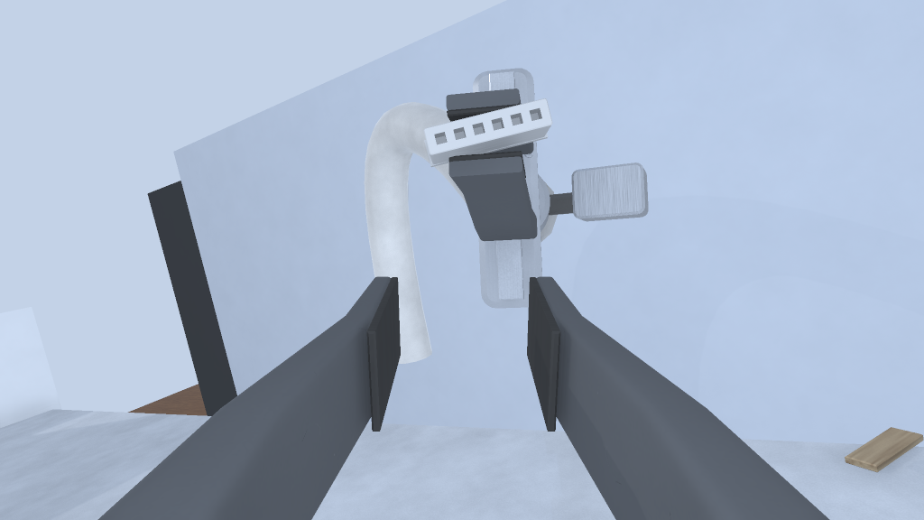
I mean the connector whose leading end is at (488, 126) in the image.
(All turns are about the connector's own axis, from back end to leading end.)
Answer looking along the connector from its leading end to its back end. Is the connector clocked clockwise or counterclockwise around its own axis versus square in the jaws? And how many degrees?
counterclockwise, 12°

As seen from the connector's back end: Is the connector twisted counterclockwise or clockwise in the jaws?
clockwise
